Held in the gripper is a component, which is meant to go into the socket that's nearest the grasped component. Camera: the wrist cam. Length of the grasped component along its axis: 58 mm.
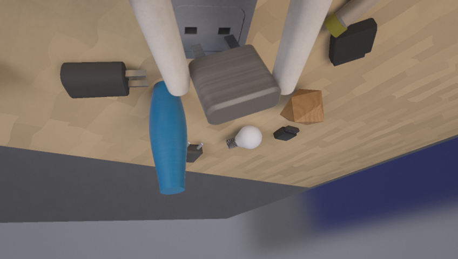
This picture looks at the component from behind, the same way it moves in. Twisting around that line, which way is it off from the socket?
Counterclockwise.

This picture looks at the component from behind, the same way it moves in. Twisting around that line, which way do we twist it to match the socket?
Clockwise.

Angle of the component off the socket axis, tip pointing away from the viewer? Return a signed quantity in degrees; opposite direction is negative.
6

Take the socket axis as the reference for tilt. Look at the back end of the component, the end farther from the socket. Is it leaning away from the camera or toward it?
Toward it

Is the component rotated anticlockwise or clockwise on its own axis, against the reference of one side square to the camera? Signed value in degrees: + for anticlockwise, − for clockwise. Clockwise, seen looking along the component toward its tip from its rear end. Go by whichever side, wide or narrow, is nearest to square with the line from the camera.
-17

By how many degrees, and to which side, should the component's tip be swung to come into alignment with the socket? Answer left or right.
10 degrees, right
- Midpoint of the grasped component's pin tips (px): (212, 42)
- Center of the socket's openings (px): (207, 30)
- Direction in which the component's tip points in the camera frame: [-0.33, -0.77, 0.54]
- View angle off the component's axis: 39 degrees
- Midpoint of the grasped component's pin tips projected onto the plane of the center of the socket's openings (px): (209, 30)
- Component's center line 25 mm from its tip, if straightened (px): (217, 72)
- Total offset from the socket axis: 1.4 mm
